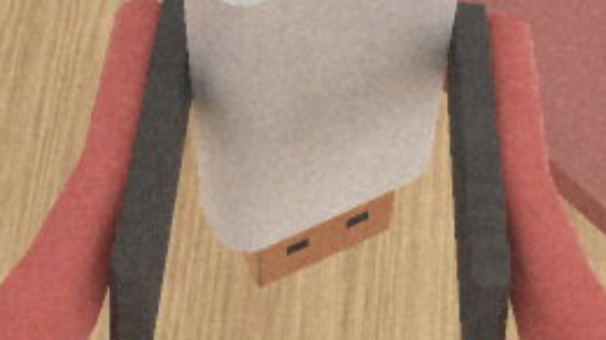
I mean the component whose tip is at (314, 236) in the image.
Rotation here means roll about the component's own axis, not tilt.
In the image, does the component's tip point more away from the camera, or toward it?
Away

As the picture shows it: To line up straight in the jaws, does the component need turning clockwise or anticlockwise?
Clockwise

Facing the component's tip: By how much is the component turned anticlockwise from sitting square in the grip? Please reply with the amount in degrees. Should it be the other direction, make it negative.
-28
